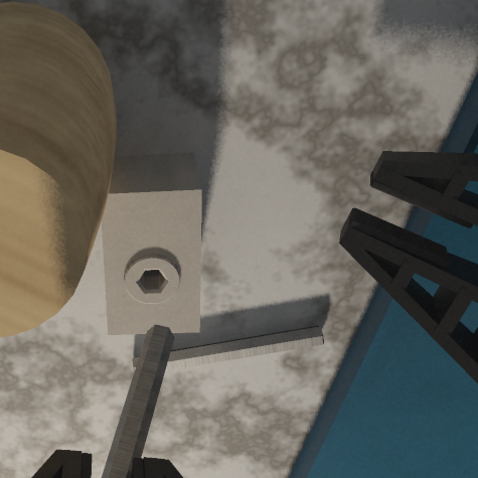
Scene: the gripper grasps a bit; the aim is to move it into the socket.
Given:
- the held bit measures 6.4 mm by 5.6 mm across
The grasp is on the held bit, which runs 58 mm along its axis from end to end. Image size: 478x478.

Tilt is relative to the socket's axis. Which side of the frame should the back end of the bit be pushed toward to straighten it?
Right
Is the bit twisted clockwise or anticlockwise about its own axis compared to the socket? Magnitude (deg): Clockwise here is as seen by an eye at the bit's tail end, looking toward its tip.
8 deg clockwise
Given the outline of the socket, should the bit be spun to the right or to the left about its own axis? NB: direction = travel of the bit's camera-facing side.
left
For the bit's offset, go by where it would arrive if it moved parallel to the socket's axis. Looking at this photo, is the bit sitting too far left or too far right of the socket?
It's sitting too far right.
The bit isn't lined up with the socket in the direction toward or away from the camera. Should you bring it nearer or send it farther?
Farther
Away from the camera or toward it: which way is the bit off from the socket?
toward
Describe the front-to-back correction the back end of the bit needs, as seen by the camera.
Leaning toward the camera
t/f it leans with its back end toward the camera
false
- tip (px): [161, 333]
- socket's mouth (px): [152, 281]
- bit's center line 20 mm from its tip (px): [142, 397]
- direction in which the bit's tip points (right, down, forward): [0.29, -0.64, 0.71]
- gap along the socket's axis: 29.3 mm
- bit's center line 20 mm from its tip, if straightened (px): [165, 388]
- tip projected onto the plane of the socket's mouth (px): [155, 267]
